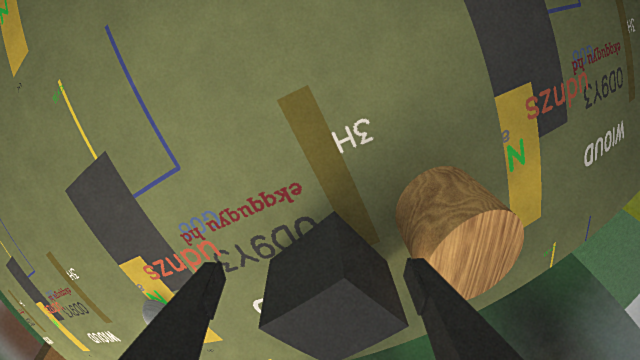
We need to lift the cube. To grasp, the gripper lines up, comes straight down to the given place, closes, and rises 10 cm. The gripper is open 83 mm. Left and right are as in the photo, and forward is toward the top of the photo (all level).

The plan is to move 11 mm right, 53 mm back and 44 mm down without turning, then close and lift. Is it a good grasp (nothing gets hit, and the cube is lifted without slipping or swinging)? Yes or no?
No
